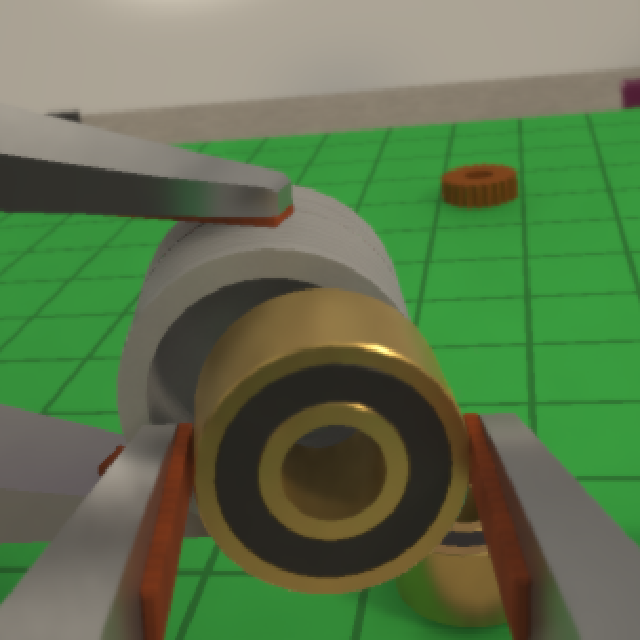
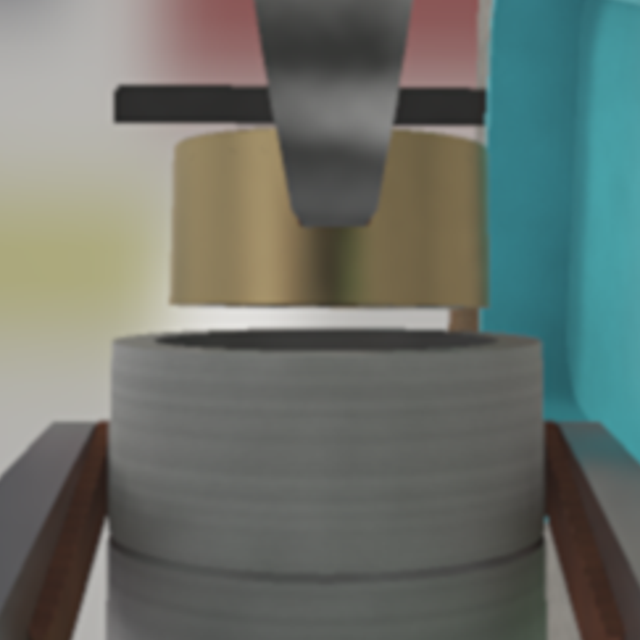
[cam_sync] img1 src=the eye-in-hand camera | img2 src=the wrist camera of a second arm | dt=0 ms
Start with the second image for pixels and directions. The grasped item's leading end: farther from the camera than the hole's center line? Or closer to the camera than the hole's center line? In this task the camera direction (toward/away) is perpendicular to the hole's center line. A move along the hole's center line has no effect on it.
Farther

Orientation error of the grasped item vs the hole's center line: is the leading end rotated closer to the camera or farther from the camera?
Closer

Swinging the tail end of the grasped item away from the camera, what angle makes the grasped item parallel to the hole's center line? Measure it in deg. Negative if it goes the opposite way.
-3.0
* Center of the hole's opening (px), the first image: (272, 395)
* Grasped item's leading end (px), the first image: (319, 405)
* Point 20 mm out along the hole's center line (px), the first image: (272, 467)
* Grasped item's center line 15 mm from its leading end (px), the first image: (331, 459)
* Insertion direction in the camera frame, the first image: [-0.03, -0.24, 0.97]
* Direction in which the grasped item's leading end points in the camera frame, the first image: [-0.08, -0.24, 0.97]
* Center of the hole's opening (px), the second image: (326, 339)
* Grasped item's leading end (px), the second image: (329, 306)
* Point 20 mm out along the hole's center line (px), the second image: (326, 157)
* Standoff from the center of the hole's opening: 3 mm
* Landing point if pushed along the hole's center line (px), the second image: (329, 335)
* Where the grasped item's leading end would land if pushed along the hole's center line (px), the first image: (318, 394)

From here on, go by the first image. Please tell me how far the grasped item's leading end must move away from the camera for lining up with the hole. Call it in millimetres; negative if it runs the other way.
0
